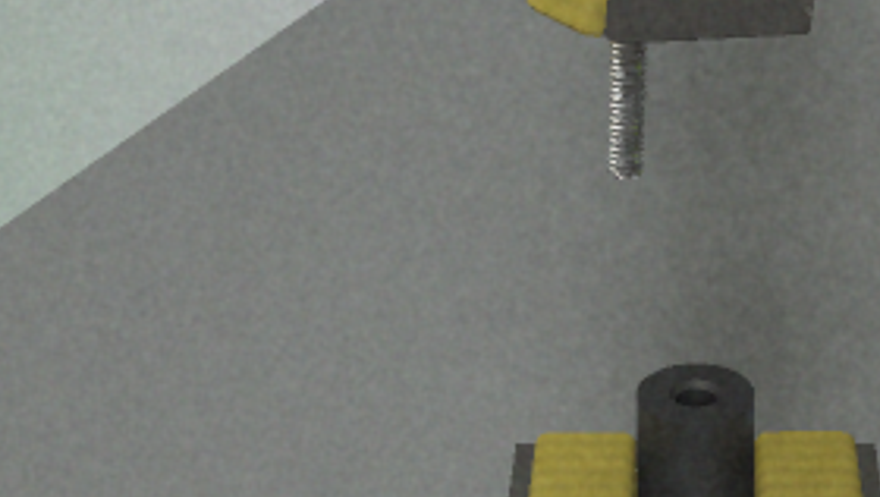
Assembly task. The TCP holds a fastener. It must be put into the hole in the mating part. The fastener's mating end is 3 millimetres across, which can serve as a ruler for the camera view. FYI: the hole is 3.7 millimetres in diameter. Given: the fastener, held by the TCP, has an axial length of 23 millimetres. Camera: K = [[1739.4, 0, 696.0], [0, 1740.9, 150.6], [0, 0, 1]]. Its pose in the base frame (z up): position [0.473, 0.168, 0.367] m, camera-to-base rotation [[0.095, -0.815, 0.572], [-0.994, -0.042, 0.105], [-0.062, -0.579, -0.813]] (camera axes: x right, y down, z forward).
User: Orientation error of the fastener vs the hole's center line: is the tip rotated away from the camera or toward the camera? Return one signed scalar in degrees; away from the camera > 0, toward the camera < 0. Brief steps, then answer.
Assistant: If it were straight, the fastener would be seen about 67° from end-on
It's seen about 63° from end-on
Its rear end leans 67 - 63 = 4° toward the camera, so its tip points away from the camera
Answer: 4

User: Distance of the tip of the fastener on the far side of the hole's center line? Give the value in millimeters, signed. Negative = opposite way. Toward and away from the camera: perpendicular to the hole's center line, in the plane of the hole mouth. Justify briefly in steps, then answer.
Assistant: Tip at (625, 172), hole at (695, 393)
Gap along the axis ≈ 24.0 mm
Pushed straight in, it lands at (630, 418)
Its miss has a component of 24.1 px toward the camera
Scale that way ≈ 5.76 px/mm
Offset = 24.1 / 5.76 = 4.2 mm
Answer: -4.2

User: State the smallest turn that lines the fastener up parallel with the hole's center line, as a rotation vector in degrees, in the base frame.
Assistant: [-2, 3, 2]

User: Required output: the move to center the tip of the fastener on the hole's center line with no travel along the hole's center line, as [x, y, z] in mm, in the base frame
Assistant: [4.2, -5.3, -2.6]

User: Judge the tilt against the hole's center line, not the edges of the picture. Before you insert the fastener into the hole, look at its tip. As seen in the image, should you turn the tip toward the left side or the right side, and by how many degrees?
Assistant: The right side, 2 degrees

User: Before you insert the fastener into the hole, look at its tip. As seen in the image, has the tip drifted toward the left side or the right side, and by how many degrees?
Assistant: The left side, 2 degrees

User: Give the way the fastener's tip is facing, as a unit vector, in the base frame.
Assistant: [-0.48, 0.05, -0.88]

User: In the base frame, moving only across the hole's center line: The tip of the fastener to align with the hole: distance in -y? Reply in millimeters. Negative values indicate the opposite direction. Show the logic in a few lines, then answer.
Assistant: Move right ≈ 5.9 mm, along [0.12, -0.99, -0.07]
Move away from the camera ≈ 4.2 mm, along [0.84, 0.14, -0.52]
y: 5.9 × -0.99 + 4.2 × 0.14 = -5.3 mm
Answer: 5.3

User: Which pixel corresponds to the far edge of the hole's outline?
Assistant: (694, 382)

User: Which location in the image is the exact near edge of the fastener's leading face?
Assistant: (625, 180)

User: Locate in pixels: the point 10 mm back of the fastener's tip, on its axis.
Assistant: (628, 63)

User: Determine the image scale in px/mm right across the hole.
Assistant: 10.9
